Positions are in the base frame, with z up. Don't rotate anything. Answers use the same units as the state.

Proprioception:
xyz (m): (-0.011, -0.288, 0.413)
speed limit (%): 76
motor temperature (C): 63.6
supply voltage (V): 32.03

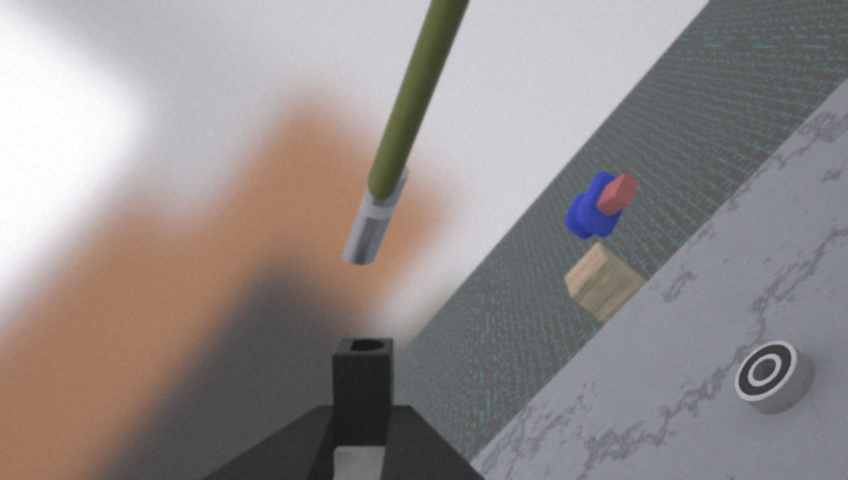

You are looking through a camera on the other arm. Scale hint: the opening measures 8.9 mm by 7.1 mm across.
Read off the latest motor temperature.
63.6 C

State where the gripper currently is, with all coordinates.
(-0.011, -0.288, 0.413)
